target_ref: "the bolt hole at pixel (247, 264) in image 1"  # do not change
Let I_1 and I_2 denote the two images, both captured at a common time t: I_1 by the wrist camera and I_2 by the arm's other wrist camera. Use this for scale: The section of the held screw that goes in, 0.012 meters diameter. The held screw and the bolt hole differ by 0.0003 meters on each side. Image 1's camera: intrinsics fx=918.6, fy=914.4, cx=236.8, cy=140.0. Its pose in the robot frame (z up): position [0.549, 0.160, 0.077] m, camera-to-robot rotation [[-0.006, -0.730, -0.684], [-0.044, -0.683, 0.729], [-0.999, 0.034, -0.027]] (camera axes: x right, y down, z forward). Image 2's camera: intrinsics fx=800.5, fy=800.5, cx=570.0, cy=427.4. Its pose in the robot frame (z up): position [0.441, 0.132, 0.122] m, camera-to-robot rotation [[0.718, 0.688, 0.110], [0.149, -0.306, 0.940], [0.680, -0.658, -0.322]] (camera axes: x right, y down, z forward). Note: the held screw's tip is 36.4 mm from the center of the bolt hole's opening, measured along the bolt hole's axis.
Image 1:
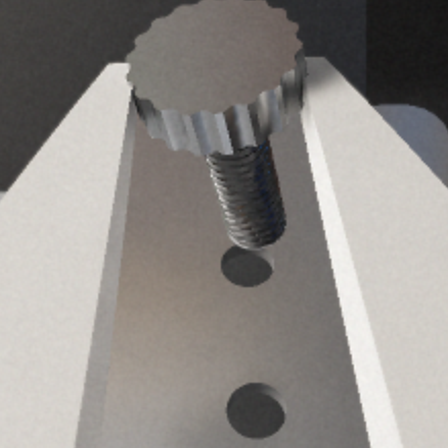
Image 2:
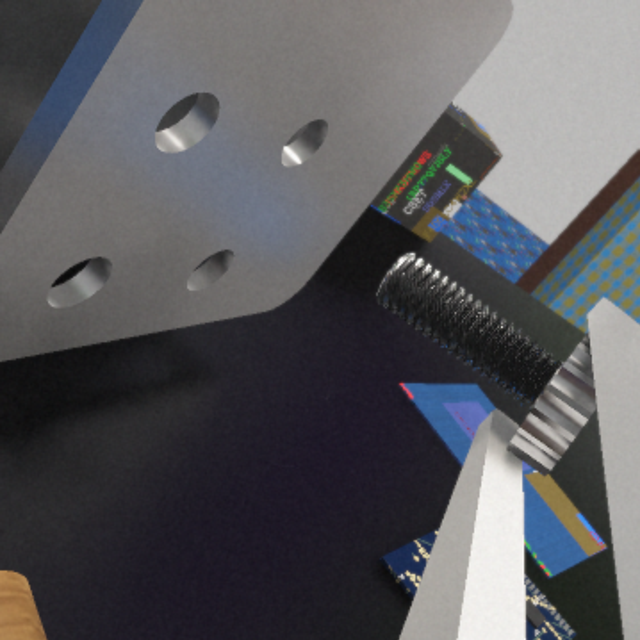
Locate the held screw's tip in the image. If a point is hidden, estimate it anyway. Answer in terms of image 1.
(257, 226)
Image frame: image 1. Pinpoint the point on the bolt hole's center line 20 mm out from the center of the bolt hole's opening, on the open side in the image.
(248, 212)
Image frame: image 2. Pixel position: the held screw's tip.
(394, 277)
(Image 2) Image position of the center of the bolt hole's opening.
(305, 143)
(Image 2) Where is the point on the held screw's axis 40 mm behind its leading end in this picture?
(565, 399)
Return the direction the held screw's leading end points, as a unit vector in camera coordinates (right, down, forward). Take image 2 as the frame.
[-0.81, -0.58, -0.01]
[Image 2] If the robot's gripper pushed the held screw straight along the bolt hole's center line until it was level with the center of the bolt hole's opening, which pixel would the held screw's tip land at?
(258, 139)
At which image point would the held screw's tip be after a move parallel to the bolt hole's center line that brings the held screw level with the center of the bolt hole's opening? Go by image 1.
(255, 323)
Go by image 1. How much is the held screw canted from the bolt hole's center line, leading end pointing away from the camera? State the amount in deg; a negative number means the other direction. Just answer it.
-2
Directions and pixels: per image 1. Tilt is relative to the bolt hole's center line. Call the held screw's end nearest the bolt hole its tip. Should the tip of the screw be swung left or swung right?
It should be swung left.
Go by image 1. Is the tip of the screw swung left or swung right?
It's swung right.
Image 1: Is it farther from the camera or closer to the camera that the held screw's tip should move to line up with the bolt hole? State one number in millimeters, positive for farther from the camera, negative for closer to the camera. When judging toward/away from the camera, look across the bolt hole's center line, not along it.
15.9
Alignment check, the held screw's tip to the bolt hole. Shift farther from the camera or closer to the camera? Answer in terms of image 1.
farther
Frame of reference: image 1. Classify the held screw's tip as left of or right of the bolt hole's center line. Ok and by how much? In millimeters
right, 1.9 mm
